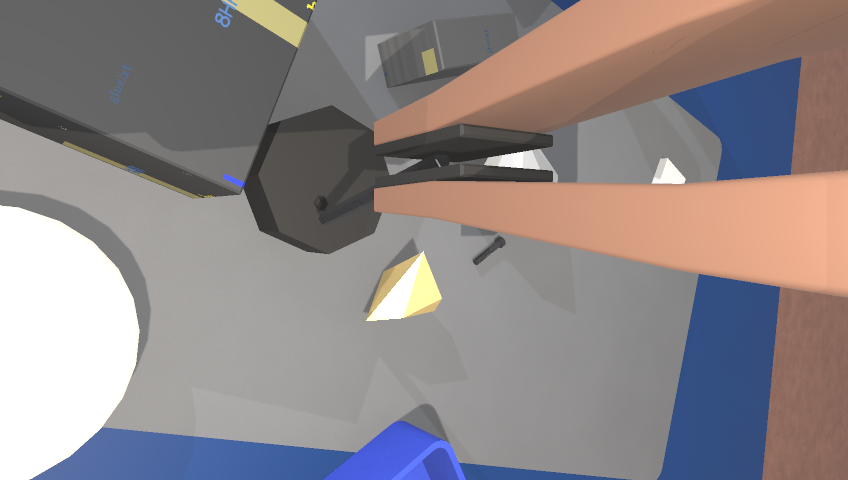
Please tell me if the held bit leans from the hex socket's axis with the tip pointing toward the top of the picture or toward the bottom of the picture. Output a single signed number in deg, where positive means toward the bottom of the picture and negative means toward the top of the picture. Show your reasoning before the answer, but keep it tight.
Tip at (324, 219)
50 mm back along its center line: (411, 175)
If it were straight, that would be at (420, 219)
The difference has a component of 44.1 px toward the top of the picture
At about 4.19 px/mm, that's 44.1 / 4.19 = 10.5 mm
Its tail end leans asin(10.5 / 50) = 12° that way, so its tip points toward the bottom of the picture
Answer: 12
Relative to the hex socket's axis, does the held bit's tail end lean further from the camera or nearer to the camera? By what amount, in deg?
nearer, 2 deg
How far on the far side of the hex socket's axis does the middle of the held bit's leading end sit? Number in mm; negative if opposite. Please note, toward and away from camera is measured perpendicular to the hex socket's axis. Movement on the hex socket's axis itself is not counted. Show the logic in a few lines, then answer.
Tip at (324, 219), hex socket at (322, 203)
Gap along the axis ≈ 9.7 mm
Pushed straight in, it lands at (310, 219)
Its miss has a component of 11.9 px nearer to the camera
Scale that way ≈ 2.83 px/mm
Offset = 11.9 / 2.83 = 4.2 mm
Answer: -4.2
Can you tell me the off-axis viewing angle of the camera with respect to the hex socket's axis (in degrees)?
27 deg
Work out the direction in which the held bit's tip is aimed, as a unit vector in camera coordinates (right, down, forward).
[-0.55, 0.18, 0.81]
